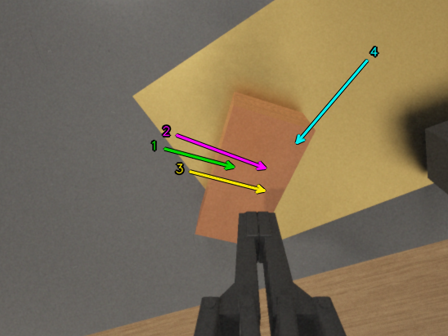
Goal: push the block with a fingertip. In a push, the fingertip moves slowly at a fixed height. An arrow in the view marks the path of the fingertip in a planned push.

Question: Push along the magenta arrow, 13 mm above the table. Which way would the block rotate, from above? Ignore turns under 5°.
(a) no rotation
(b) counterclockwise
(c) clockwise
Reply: c
